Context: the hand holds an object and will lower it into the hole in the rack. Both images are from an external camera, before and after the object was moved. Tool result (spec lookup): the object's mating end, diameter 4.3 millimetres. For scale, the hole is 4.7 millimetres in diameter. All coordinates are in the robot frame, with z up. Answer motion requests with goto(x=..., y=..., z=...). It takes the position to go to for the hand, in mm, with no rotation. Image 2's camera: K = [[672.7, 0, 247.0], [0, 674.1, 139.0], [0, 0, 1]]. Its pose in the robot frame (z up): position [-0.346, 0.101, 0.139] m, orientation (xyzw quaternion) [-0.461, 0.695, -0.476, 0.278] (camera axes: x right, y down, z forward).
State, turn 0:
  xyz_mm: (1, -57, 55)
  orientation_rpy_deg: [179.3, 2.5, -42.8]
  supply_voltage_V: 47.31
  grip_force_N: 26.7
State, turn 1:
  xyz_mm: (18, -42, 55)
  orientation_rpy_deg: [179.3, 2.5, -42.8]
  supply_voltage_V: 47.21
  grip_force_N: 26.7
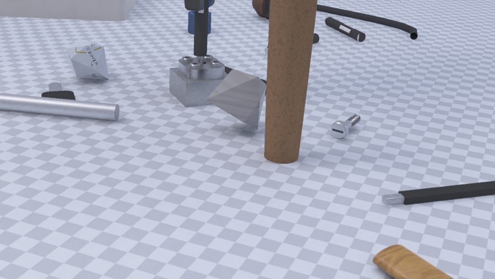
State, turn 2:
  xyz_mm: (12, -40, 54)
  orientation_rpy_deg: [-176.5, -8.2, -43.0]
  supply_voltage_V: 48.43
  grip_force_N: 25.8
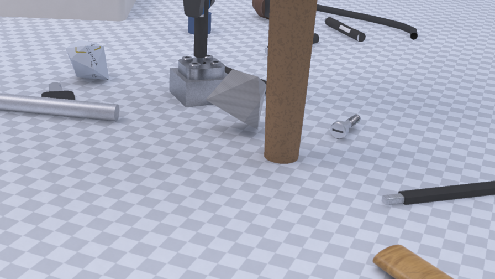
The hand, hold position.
goto(x=12, y=-40, z=54)

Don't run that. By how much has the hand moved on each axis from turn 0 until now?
(11, 17, -1)
